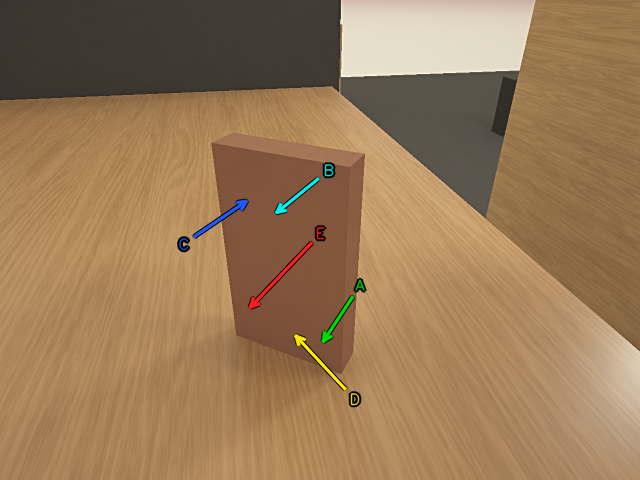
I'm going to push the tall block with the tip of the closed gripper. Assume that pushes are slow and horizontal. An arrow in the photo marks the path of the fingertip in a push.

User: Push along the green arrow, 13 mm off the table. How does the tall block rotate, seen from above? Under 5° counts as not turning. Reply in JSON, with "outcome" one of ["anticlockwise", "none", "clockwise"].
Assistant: {"outcome": "clockwise"}

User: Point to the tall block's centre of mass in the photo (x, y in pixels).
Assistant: (290, 259)
